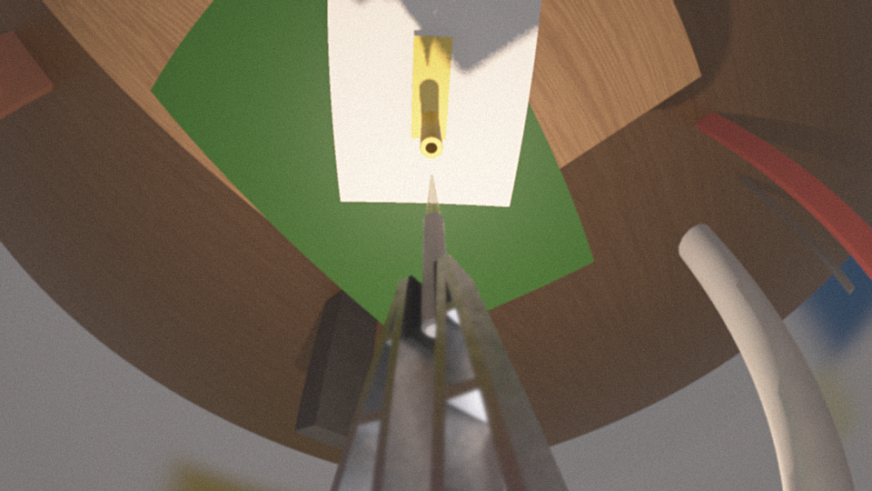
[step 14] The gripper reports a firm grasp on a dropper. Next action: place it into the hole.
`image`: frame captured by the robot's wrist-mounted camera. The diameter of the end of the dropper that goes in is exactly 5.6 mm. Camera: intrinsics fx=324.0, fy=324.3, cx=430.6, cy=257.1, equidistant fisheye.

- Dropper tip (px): (431,175)
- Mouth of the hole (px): (431,148)
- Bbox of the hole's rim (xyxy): [425, 142, 437, 153]
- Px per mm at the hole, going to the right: 1.9
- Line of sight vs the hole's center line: 20.4 deg
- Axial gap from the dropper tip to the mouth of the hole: 35 mm
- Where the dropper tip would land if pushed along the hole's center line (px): (430,148)
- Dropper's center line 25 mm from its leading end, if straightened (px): (432,204)
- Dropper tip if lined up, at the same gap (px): (432,175)
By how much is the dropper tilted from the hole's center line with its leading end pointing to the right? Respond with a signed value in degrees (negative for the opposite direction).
0.0
